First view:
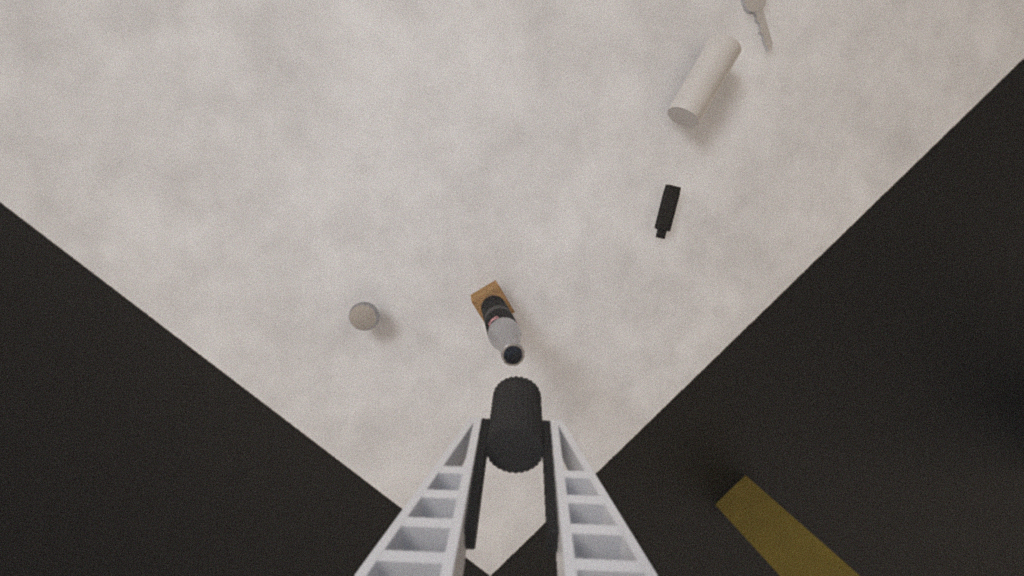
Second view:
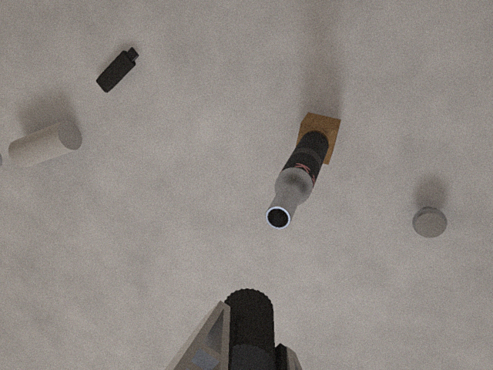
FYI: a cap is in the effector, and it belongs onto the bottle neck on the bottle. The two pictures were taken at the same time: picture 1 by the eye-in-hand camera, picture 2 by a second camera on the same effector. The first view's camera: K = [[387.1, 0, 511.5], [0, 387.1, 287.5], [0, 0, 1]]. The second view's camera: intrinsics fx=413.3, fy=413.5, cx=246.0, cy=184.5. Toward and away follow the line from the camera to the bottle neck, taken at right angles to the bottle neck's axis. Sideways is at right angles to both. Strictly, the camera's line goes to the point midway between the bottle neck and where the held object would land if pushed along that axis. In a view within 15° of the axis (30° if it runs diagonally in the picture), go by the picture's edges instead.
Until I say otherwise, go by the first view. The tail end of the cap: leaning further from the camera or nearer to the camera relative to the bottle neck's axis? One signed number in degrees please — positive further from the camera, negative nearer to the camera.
+8

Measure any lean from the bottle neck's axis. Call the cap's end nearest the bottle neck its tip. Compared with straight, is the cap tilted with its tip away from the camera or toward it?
It's tilted with its tip toward the camera.

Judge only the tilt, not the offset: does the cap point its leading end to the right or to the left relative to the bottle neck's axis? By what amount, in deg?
13° right

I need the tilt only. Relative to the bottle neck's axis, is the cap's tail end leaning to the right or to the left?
Left

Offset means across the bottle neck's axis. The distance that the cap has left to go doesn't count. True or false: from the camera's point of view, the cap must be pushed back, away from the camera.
True
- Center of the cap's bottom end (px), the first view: (517, 396)
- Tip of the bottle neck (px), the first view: (513, 355)
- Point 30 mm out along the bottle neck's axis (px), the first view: (523, 380)
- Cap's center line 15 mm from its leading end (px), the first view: (515, 427)
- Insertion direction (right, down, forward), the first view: [-0.13, -0.16, 0.98]
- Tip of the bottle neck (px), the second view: (277, 218)
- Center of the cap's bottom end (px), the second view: (248, 309)
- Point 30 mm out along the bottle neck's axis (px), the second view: (259, 255)
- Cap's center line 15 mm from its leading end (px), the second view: (246, 343)
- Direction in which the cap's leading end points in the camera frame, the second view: [0.04, -0.35, 0.93]
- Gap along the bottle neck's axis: 51.3 mm
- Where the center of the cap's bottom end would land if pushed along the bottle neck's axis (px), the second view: (282, 231)
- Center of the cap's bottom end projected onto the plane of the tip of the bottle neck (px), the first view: (500, 348)
